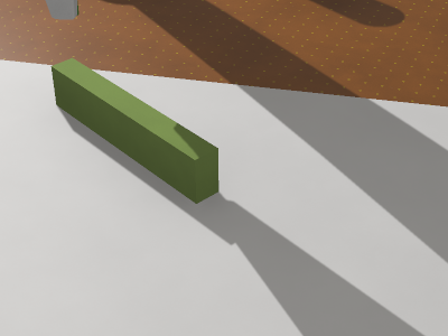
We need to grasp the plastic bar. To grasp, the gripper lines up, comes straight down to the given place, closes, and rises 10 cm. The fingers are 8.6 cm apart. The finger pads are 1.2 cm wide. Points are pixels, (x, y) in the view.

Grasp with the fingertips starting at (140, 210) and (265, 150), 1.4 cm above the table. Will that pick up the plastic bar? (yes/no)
yes
